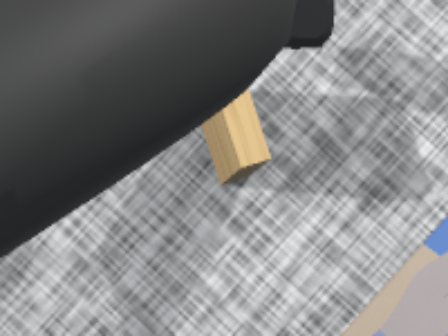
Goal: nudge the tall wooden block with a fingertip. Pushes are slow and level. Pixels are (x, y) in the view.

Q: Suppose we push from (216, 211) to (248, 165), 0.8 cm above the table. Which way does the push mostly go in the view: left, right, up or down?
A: up

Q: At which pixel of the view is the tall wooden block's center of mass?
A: (229, 126)

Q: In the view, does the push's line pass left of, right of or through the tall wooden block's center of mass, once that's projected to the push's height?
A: Right of it

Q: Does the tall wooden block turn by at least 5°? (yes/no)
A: yes
